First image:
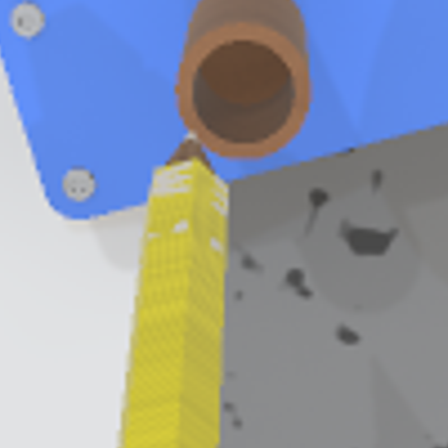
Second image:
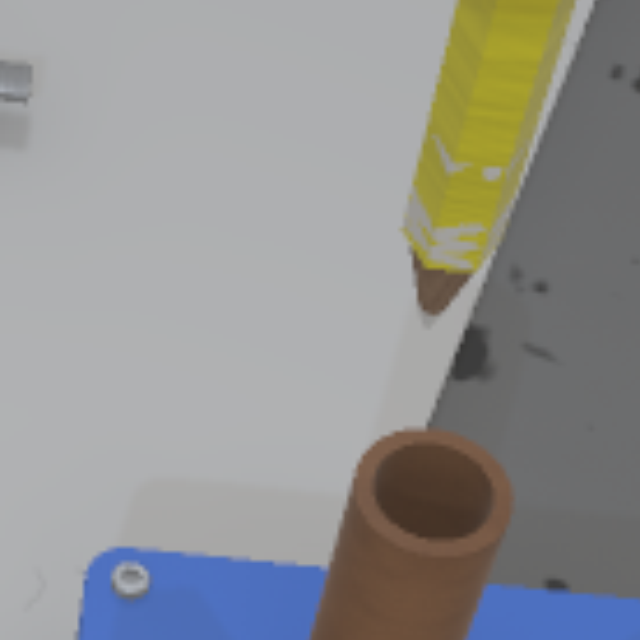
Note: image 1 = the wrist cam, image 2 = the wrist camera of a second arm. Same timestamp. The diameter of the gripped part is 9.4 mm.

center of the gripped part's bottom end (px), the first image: (191, 136)
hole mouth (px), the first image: (243, 92)
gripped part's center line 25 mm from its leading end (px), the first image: (184, 232)
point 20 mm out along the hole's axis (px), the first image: (241, 127)
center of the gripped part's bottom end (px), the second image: (426, 324)
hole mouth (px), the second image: (433, 491)
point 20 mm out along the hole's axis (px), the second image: (472, 370)
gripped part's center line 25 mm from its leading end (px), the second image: (466, 181)
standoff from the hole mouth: 25 mm
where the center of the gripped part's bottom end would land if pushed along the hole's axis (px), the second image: (382, 475)
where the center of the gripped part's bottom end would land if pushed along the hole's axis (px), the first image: (198, 92)
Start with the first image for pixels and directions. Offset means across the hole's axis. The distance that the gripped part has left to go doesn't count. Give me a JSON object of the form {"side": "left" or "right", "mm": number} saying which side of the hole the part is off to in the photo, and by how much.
{"side": "left", "mm": 6}
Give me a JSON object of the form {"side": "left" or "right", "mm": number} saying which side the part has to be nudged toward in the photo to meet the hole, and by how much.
{"side": "right", "mm": 6}
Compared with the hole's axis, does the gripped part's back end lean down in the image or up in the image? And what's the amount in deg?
11° down
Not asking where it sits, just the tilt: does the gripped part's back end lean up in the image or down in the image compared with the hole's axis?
down
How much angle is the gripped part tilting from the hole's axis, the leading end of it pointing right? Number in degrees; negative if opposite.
0
